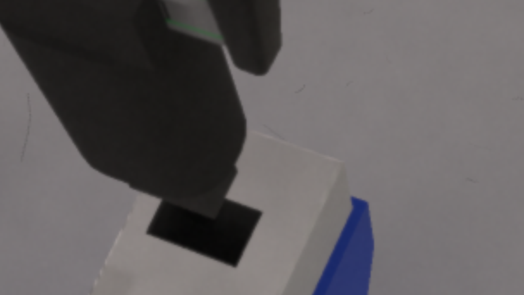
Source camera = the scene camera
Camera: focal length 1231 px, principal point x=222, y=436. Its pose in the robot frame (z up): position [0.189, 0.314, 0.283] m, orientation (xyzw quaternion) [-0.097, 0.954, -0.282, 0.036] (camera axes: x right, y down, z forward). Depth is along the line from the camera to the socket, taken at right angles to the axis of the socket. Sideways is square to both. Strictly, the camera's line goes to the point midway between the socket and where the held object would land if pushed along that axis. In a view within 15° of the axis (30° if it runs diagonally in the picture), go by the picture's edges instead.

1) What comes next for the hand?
It's lined up and straight, so guide it straight in.
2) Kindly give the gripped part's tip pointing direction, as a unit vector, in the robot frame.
[-0.10, -0.34, -0.93]
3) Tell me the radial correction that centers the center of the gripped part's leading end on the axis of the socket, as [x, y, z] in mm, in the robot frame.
[0.2, -0.3, 0.1]
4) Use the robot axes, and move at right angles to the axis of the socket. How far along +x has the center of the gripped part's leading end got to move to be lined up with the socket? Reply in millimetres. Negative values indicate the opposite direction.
0.2
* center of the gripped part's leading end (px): x=184, y=181
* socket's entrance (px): x=203, y=222
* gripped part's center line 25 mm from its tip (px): x=154, y=117
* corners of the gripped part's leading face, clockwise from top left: x=155, y=145, x=236, y=174, x=214, y=219, x=134, y=189
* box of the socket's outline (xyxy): [149, 182, 258, 263]
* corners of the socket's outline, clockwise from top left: x=173, y=182, x=258, y=213, x=234, y=263, x=149, y=231
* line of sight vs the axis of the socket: 26°
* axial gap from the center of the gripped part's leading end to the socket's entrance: 19.9 mm
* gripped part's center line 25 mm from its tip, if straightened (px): x=154, y=117
